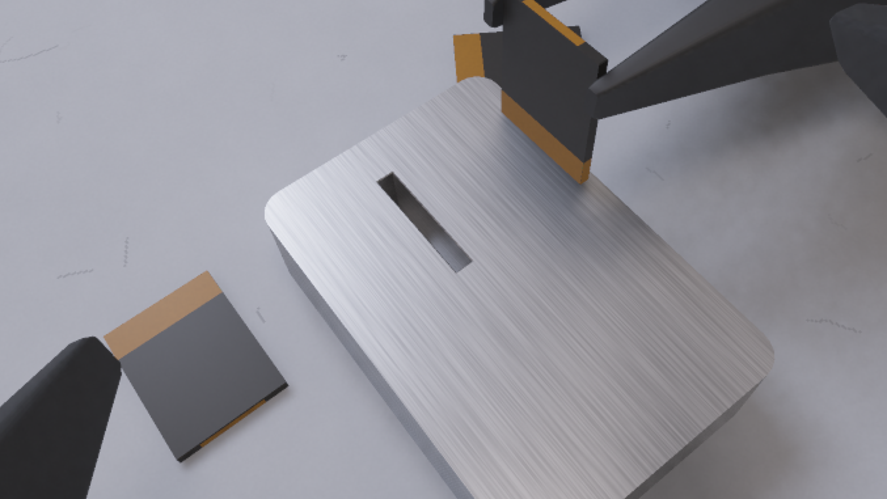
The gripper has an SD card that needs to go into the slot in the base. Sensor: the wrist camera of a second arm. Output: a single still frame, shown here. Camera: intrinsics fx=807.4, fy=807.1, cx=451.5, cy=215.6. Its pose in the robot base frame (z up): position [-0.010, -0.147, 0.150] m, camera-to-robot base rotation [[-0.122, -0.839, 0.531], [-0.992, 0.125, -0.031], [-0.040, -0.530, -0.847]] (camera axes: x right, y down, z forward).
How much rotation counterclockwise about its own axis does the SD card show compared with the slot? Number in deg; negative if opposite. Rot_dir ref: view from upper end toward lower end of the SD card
0
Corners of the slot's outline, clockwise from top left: (377, 181), (392, 172), (472, 261), (456, 271)
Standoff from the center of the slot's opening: 0.001 m

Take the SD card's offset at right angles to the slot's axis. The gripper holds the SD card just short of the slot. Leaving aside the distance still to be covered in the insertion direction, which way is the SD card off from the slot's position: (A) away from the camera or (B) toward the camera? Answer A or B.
A

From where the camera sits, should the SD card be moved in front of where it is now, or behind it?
in front
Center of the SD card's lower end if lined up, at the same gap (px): (422, 218)

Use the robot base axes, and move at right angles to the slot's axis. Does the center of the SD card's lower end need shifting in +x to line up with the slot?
No

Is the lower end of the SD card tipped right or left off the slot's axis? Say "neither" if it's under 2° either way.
neither

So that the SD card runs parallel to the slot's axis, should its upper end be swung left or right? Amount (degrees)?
0°

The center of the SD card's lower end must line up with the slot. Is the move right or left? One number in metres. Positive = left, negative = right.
0.023

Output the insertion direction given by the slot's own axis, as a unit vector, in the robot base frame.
[0.00, 0.00, -1.00]
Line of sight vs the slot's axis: 32°
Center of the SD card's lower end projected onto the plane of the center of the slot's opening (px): (543, 146)
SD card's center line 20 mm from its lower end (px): (549, 73)

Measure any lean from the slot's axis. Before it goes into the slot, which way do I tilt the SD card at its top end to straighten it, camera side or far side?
Camera side
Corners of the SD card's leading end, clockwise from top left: (500, 112), (508, 107), (588, 179), (580, 185)

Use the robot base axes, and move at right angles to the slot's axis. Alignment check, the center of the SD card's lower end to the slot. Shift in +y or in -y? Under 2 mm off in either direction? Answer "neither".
+y

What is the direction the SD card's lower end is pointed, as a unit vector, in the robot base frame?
[-0.04, 0.01, -1.00]
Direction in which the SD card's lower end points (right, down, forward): [0.04, 0.57, 0.82]
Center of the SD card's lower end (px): (543, 145)
